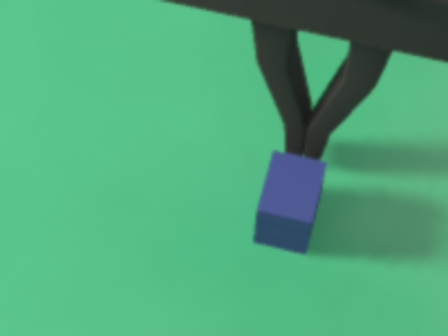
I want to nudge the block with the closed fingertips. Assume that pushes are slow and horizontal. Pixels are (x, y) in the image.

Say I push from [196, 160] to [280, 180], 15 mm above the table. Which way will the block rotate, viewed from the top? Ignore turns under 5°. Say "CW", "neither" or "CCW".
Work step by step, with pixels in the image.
In the image, it goes mostly right.
The center of mass is at [289, 203].
The push's line passes above the center of mass.
Pushing right, above the center of mass, turns it clockwise.
Answer: CW
